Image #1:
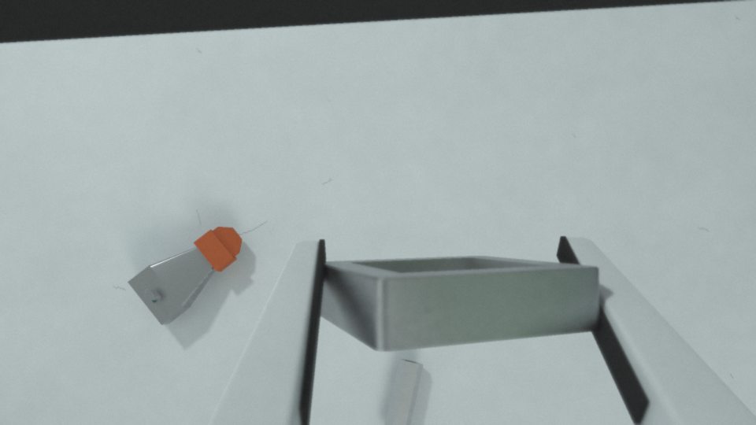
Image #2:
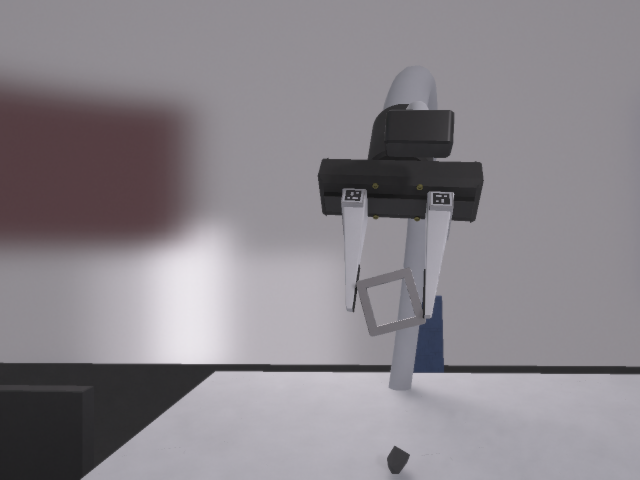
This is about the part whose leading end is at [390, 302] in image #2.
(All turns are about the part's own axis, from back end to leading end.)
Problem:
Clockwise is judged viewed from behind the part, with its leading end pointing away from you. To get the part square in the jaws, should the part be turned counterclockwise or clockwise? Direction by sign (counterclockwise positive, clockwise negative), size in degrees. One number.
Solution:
19
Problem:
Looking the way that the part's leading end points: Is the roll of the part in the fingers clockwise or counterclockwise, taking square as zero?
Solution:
Clockwise
